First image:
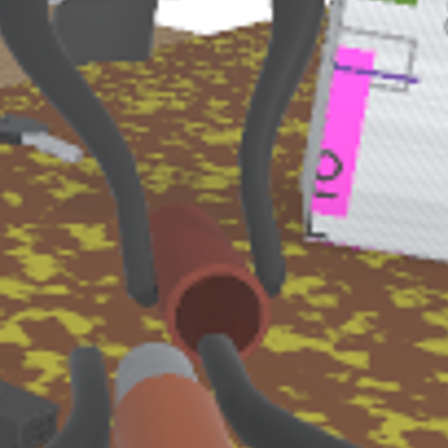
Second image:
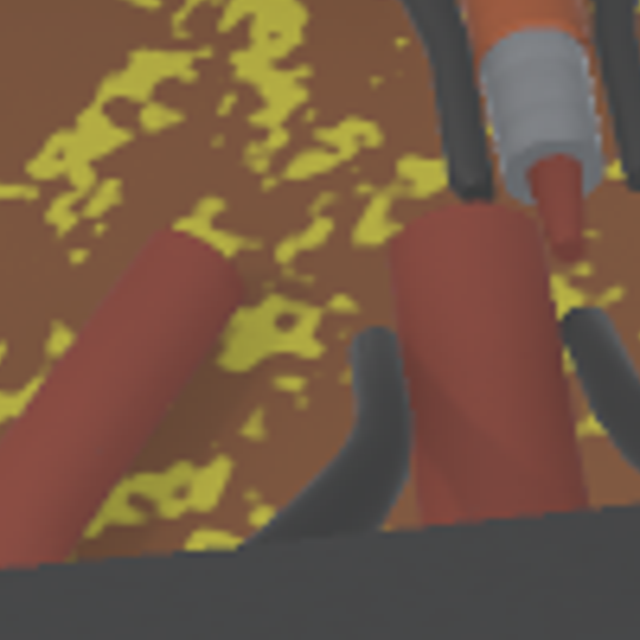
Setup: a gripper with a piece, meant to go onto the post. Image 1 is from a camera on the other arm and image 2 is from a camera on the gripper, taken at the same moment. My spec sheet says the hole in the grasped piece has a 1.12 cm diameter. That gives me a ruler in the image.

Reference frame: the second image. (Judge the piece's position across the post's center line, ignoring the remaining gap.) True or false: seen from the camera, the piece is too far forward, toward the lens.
True
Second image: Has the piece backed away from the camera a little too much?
No
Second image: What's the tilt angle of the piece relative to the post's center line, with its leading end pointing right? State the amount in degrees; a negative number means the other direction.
0.5
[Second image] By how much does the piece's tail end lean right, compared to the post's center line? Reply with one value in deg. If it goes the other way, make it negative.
-0.5
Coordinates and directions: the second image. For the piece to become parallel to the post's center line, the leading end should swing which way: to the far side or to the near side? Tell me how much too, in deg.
3.1° to the far side
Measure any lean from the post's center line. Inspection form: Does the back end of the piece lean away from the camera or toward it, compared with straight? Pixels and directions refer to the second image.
The back end leans 3.1° away from the camera.
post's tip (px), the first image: (147, 354)
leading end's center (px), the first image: (218, 316)
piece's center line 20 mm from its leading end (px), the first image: (199, 281)
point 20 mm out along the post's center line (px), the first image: (134, 308)
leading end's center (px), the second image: (465, 247)
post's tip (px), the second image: (569, 251)
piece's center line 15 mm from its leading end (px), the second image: (487, 395)
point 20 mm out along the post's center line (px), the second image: (605, 438)
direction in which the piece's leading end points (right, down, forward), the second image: [-0.15, -0.83, 0.54]
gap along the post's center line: 1.5 mm
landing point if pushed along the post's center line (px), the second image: (463, 234)
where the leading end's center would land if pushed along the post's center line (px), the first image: (220, 320)
